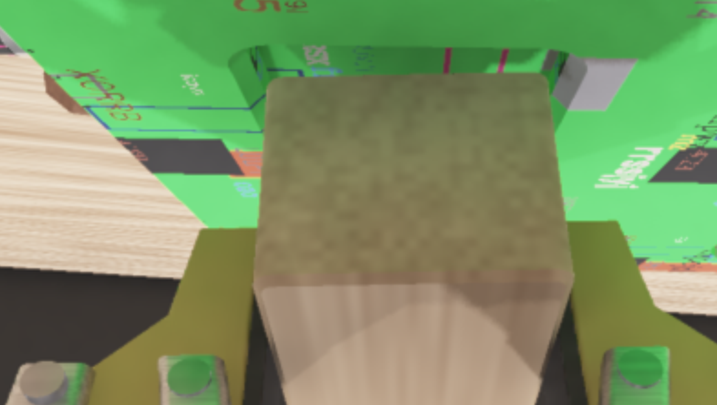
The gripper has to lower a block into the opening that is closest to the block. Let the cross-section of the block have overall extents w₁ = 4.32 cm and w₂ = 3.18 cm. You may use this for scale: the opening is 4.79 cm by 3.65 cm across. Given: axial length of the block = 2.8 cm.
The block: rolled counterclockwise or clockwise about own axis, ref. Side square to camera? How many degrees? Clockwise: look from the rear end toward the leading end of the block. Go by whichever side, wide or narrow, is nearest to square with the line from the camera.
Clockwise, 1.1°
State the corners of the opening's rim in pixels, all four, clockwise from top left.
[238, 51], [576, 56], [520, 177], [294, 173]
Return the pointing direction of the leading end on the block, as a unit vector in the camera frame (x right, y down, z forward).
[-0.02, -0.88, 0.48]
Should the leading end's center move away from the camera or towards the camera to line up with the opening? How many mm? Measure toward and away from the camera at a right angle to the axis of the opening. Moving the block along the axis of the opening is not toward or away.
Away, 1.1 mm
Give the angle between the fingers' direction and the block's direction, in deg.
8.7°
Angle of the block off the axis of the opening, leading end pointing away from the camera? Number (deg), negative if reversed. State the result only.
22.9
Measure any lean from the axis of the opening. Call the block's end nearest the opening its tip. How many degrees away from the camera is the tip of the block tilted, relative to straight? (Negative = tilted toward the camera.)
22.9°
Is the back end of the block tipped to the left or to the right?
right
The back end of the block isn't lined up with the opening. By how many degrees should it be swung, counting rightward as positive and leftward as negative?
-2.3°
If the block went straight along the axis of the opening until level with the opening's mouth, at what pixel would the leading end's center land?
[408, 124]
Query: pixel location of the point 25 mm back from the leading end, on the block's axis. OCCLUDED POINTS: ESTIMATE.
[411, 356]
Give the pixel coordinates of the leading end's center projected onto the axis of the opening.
[405, 190]
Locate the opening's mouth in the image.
[407, 127]
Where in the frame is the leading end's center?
[406, 188]
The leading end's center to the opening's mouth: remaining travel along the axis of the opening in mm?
8.8 mm
